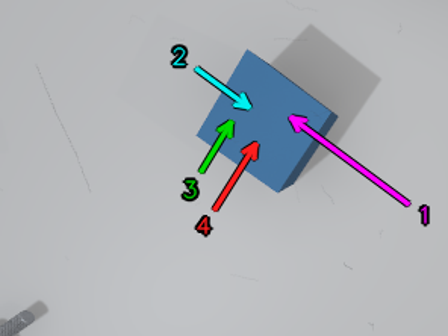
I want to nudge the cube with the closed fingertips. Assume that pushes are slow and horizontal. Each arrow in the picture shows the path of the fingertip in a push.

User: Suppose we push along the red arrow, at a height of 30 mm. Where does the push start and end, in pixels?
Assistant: From (215, 208) to (255, 144)

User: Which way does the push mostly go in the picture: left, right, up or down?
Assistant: up

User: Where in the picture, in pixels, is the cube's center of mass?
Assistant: (273, 125)

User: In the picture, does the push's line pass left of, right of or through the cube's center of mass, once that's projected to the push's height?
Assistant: Through it

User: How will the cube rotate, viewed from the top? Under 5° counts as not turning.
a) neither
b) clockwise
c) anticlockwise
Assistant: a
